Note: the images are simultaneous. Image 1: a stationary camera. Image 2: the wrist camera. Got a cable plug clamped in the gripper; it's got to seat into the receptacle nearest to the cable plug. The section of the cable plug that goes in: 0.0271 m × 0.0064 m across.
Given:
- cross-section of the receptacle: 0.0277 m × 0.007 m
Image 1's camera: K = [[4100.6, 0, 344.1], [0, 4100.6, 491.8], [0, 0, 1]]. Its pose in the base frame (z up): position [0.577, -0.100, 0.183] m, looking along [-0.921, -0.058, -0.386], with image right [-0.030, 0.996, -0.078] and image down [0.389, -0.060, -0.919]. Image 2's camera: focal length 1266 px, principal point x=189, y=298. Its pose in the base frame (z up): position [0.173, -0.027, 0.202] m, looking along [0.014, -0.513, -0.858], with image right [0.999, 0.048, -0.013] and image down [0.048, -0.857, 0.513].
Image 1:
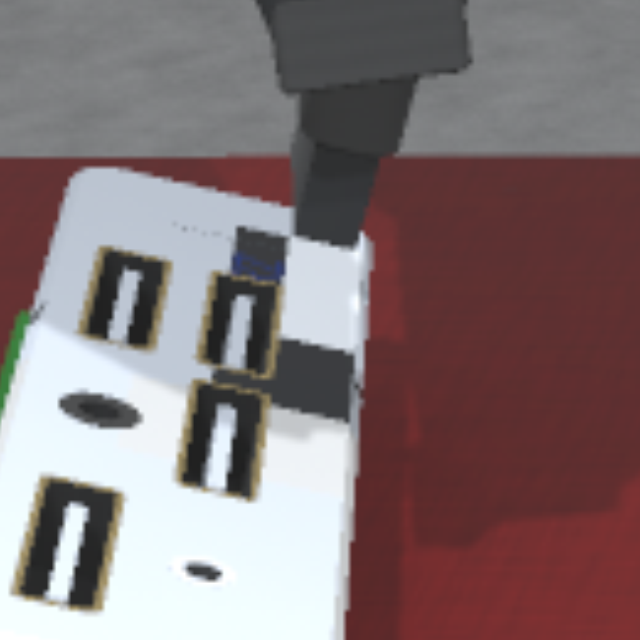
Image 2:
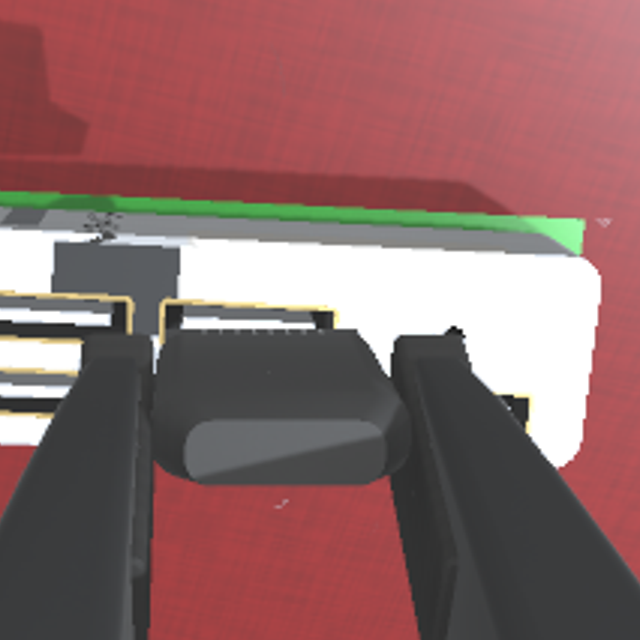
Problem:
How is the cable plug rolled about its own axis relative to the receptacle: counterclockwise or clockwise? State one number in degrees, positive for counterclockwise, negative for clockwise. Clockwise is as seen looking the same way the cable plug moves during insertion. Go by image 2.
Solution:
2.9

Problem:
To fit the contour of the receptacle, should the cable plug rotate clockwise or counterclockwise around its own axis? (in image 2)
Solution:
clockwise

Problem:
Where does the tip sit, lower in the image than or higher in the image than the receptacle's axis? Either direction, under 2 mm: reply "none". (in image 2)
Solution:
higher

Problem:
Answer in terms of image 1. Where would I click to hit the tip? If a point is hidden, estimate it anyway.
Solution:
x=322, y=197

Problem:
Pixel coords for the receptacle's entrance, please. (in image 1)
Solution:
x=223, y=438

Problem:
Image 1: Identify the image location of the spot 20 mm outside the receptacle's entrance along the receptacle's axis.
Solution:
x=265, y=260

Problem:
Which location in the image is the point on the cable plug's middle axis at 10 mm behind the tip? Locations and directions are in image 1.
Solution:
x=346, y=105

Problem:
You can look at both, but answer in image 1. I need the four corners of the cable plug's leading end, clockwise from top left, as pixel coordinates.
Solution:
x=290, y=147, x=350, y=161, x=356, y=251, x=292, y=237

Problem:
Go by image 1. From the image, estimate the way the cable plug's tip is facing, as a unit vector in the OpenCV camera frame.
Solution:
[-0.24, 0.89, 0.38]

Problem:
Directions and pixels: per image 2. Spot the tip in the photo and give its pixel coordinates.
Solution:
x=261, y=349

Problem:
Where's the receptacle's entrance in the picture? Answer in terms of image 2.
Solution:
x=248, y=327

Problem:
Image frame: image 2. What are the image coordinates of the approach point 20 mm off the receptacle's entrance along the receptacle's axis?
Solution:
x=255, y=362

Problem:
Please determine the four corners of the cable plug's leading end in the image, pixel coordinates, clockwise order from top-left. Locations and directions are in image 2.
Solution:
x=165, y=328, x=357, y=327, x=356, y=371, x=165, y=371

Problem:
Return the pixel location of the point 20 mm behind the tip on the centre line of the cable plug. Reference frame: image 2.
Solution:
x=270, y=389

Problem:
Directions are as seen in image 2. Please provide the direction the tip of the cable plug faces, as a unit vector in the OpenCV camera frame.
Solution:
[0.00, -0.21, 0.98]

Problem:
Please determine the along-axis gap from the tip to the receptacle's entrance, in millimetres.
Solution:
27.9

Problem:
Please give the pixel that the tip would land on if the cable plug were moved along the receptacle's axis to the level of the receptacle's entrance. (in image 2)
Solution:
x=251, y=303

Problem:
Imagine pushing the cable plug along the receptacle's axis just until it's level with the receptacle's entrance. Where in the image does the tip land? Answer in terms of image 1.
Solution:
x=262, y=447
